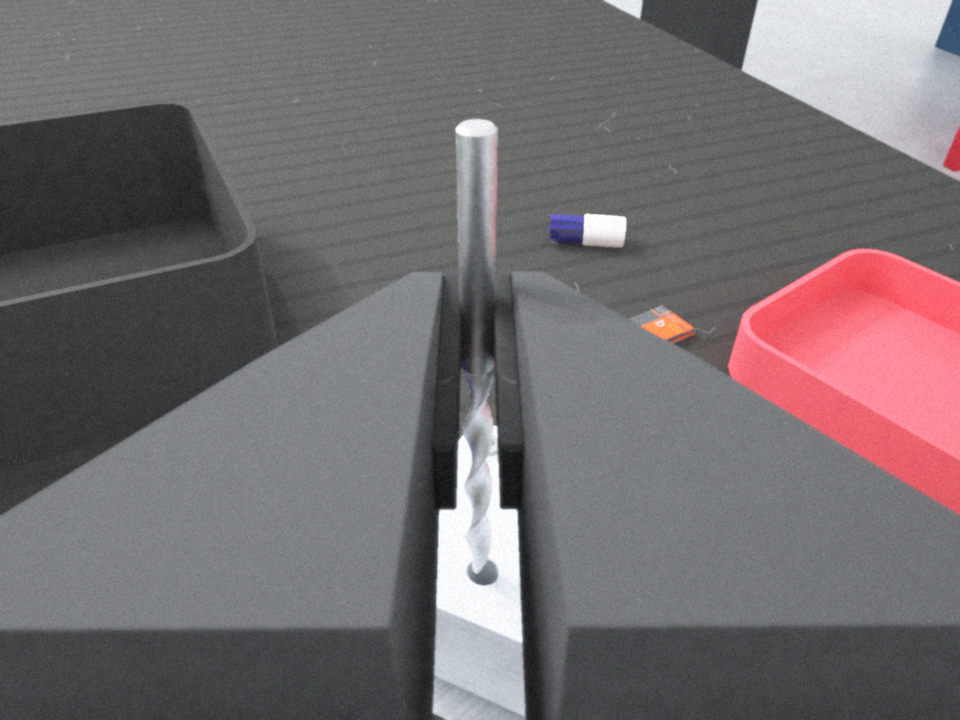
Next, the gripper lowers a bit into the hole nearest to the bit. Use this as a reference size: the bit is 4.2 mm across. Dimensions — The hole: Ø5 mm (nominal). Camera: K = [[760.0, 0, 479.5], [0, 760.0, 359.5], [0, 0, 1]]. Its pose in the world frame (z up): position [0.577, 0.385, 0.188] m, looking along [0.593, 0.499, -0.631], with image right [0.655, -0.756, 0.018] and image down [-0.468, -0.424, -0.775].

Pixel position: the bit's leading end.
[478, 562]
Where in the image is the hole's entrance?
[483, 571]
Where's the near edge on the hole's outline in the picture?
[483, 585]
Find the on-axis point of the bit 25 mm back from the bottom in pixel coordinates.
[477, 440]
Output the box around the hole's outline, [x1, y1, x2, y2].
[467, 557, 499, 585]
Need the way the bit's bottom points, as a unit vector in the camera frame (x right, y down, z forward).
[0.00, 0.81, 0.59]
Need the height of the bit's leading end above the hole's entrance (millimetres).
1.3
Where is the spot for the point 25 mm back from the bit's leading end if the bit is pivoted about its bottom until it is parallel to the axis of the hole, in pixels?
[481, 448]
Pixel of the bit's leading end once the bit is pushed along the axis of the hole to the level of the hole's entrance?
[478, 567]
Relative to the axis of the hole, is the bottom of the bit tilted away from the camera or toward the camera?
Toward
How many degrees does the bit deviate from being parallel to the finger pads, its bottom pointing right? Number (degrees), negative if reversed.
0.0
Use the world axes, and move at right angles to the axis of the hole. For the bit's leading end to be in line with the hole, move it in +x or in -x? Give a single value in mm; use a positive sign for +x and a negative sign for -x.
0.0
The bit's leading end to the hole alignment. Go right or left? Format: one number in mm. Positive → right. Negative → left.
0.8
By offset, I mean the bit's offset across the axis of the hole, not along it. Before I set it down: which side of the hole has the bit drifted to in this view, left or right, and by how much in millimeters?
Left, 0.8 millimeters
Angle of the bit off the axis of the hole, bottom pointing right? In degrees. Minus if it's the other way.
1.2
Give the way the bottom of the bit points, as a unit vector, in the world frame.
[-0.03, -0.05, -1.00]
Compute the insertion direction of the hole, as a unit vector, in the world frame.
[0.00, 0.00, -1.00]
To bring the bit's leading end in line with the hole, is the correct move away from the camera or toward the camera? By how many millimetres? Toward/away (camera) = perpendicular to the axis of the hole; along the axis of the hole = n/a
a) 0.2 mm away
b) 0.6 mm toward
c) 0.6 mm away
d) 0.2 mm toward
b
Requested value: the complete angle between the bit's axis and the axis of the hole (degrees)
3.5
